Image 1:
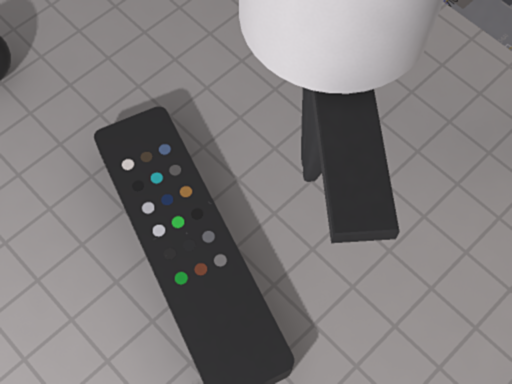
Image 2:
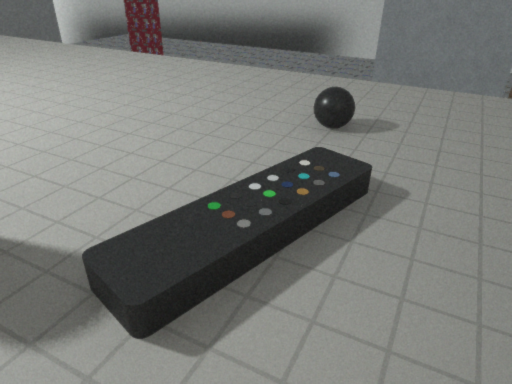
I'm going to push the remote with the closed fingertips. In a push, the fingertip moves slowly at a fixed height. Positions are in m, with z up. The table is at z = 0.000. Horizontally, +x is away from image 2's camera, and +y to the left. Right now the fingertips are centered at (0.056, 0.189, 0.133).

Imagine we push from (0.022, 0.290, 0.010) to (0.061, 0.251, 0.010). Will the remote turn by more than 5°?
No
